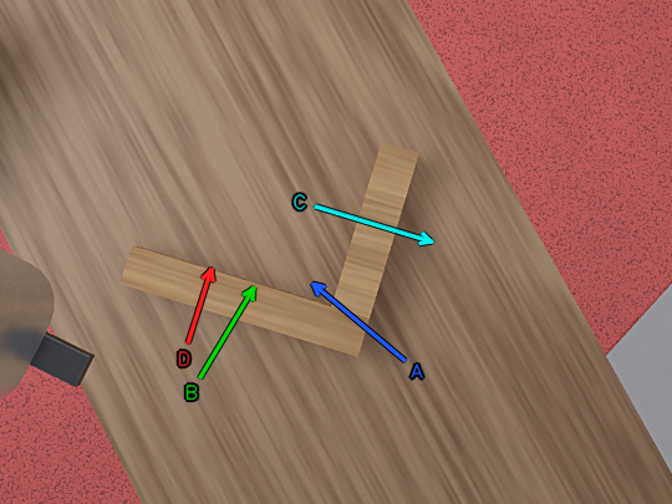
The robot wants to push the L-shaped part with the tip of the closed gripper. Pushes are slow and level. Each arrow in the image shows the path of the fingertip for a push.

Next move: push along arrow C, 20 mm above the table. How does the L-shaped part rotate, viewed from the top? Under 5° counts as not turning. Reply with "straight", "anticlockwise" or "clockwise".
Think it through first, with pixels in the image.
The push goes from (316, 206) to (431, 241).
In the image, it goes mostly right.
The center of mass is at (299, 271).
The push's line passes above the center of mass.
Pushing right, above the center of mass, turns it clockwise.
Answer: clockwise
